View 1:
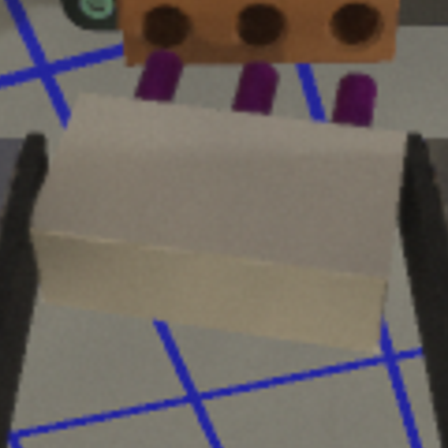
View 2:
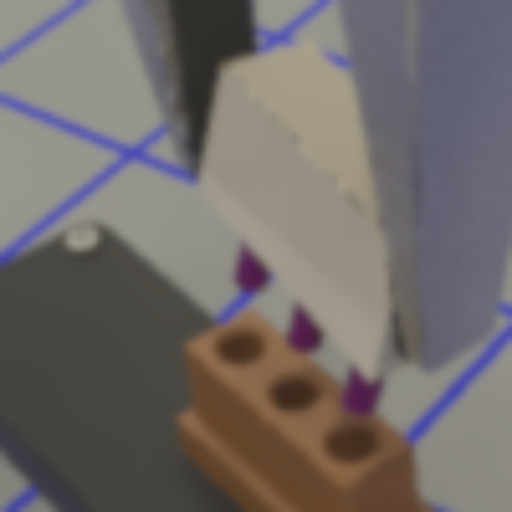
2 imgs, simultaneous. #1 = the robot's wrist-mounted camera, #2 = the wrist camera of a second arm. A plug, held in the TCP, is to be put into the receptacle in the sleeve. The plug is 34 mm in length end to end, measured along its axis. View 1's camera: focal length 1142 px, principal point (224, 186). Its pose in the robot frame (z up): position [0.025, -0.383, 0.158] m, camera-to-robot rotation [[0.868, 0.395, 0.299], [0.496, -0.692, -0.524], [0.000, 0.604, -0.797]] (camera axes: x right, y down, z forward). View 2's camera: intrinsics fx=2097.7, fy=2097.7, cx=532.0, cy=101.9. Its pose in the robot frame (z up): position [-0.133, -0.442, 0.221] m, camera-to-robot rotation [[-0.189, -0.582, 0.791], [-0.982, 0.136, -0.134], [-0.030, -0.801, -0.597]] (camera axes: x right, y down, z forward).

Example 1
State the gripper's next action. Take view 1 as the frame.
Swing the plug's tail end 12 degrees right and 11 degrees to the near side, pivoting on its leading end. Shift the plug 2.2 mm to the near side. Then slide it straight in.

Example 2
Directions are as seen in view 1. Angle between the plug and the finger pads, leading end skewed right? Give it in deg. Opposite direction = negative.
11

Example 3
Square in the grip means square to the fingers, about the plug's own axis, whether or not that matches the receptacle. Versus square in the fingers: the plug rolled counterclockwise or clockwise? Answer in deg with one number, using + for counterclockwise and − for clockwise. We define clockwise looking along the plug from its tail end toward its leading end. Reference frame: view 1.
1
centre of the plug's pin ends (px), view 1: (260, 75)
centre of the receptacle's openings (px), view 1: (259, 28)
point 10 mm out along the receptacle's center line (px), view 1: (261, 69)
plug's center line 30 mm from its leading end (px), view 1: (211, 265)
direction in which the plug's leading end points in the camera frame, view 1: [0.19, -0.74, 0.65]
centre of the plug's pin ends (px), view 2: (304, 340)
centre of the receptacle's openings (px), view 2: (295, 391)
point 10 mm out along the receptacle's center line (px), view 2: (287, 334)
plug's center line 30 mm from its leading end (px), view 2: (349, 164)
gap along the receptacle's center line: 7.7 mm
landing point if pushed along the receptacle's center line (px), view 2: (309, 383)
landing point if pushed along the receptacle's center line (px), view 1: (258, 43)

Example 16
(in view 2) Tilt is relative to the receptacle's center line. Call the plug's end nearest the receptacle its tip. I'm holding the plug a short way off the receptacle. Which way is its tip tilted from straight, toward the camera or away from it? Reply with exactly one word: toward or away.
away

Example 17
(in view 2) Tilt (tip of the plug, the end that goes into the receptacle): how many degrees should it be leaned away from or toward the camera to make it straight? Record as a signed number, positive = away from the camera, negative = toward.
-4°
